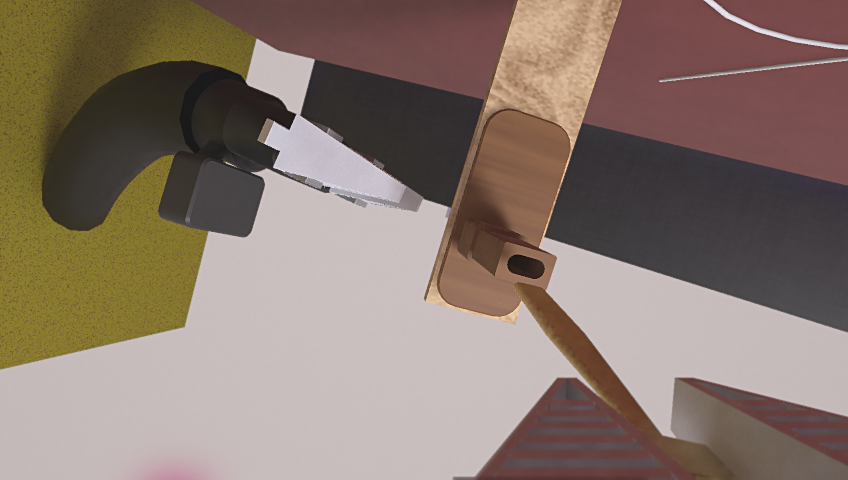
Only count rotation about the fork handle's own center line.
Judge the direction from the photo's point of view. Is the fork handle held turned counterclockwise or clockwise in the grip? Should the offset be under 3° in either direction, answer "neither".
clockwise
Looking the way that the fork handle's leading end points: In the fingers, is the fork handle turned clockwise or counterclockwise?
clockwise
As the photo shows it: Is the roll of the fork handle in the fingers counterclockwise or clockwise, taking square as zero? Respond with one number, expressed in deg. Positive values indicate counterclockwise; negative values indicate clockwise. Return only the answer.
-13
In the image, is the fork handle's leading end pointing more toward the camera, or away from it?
away
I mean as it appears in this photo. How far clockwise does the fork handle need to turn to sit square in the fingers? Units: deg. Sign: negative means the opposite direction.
-13
